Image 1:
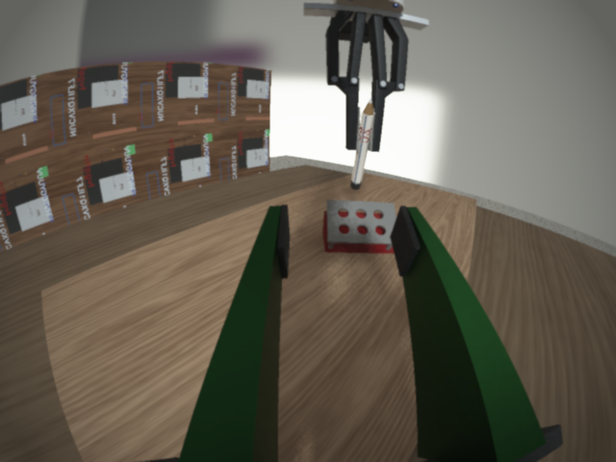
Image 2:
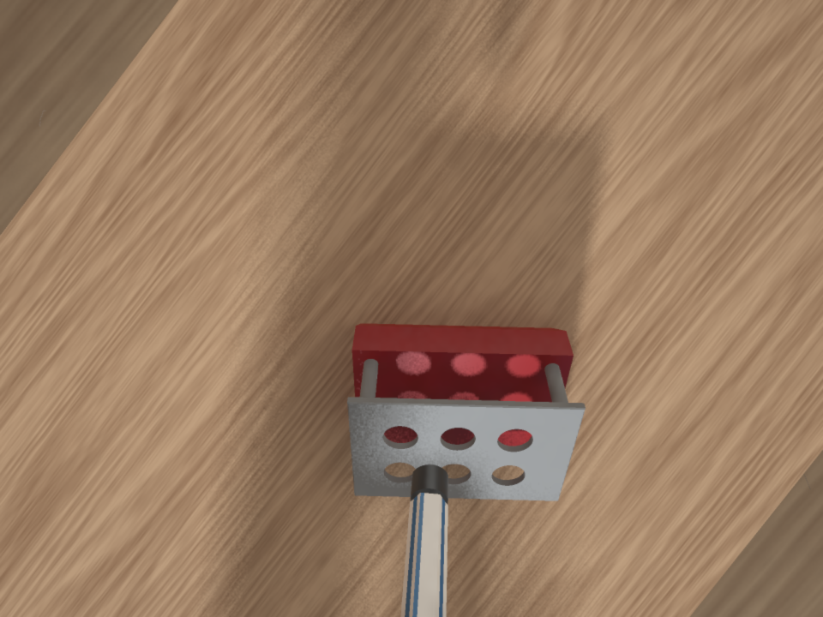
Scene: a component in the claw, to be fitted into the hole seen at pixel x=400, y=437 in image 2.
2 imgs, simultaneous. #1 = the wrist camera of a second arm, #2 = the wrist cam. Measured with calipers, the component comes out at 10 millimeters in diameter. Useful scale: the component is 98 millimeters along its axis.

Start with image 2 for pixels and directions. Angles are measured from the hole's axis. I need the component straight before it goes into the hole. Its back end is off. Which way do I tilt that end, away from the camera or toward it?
Away from the camera.
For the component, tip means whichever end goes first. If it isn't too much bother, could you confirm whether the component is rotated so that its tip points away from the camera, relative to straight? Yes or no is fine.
Yes
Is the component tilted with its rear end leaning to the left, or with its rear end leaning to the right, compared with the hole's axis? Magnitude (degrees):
Left, 2.7°
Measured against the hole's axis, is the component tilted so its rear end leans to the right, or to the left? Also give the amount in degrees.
Left, 2.7°
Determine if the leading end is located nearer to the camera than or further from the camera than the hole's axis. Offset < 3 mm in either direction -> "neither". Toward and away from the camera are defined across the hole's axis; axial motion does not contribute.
Nearer
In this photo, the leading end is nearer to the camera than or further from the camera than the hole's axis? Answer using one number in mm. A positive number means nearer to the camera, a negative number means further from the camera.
15
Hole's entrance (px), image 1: (343, 212)
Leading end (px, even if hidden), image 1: (355, 186)
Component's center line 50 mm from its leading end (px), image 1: (362, 147)
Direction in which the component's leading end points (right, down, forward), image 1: [0.02, 0.52, 0.85]
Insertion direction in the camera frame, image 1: [-0.03, 0.48, 0.88]
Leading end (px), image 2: (430, 473)
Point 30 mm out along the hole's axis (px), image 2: (396, 521)
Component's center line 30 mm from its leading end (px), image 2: (425, 577)
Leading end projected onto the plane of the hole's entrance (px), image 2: (429, 407)
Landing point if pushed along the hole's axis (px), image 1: (351, 201)
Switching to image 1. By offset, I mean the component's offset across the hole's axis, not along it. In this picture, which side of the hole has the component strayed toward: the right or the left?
It has strayed toward the right.
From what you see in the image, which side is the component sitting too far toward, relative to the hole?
The right
